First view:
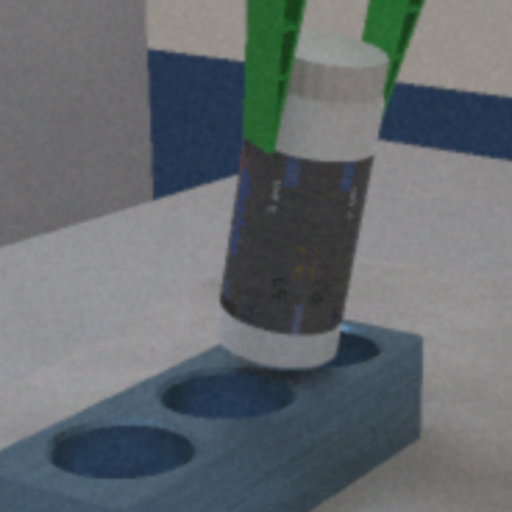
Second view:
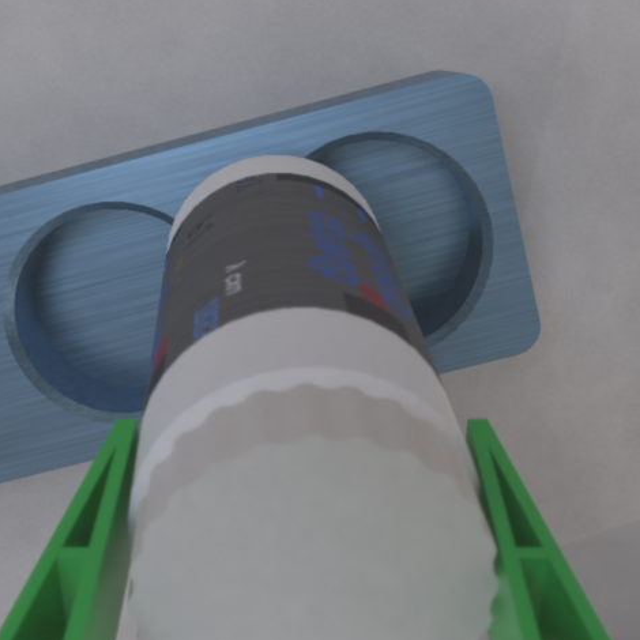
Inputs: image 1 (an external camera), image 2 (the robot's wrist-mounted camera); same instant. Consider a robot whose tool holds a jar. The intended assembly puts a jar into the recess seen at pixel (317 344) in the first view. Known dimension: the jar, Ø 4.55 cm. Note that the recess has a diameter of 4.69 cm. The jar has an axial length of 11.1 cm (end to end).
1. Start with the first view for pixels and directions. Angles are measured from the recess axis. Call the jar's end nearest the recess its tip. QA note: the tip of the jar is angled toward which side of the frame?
Left
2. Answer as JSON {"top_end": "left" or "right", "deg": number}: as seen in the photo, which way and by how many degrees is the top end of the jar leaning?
{"top_end": "right", "deg": 9}
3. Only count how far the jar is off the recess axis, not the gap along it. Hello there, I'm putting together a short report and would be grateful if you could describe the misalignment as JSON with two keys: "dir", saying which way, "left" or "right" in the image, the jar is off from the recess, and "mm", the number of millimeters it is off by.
{"dir": "left", "mm": 16.0}
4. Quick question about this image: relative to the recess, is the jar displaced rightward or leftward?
It's displaced leftward.
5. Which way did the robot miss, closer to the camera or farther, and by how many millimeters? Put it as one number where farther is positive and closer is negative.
-15.1 mm
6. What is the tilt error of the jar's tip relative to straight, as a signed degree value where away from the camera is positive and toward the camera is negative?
+5°
